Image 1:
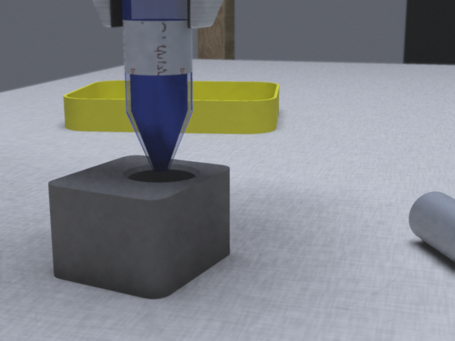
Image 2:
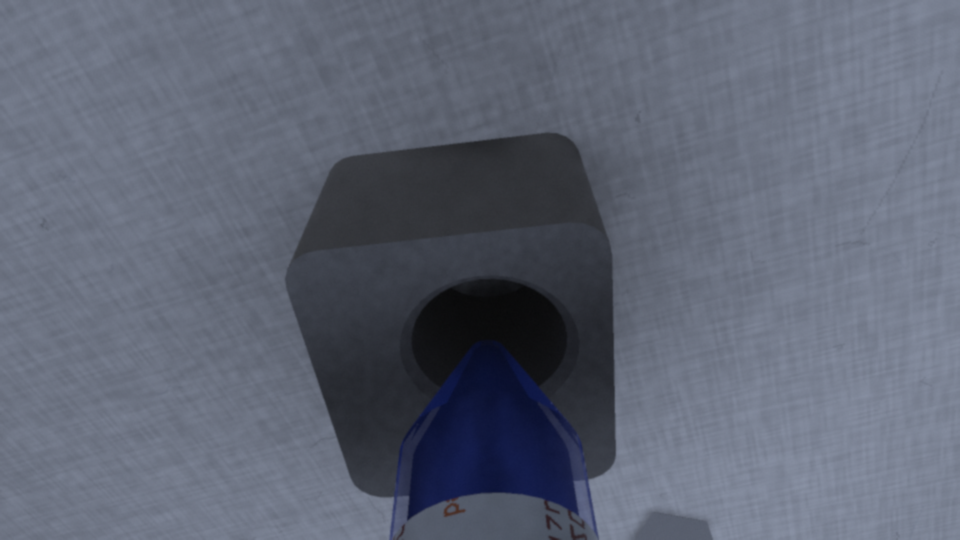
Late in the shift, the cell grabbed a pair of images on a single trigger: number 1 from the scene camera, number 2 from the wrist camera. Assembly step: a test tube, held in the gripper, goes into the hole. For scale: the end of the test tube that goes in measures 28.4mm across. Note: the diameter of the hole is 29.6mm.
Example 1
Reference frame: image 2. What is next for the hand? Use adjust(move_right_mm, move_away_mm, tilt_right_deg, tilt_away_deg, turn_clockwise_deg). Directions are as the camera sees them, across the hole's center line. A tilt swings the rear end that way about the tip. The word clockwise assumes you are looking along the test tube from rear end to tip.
adjust(0.4, -0.1, 0, 0, 0)
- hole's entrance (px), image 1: (161, 172)
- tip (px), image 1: (160, 170)
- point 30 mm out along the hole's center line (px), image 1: (160, 104)
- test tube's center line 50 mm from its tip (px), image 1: (158, 53)
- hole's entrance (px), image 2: (489, 350)
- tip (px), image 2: (487, 354)
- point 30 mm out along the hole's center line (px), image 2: (493, 479)
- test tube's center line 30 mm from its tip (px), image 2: (491, 486)
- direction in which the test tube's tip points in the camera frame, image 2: [-0.01, -0.54, 0.84]
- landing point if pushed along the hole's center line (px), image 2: (487, 350)
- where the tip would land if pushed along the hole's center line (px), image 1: (160, 172)
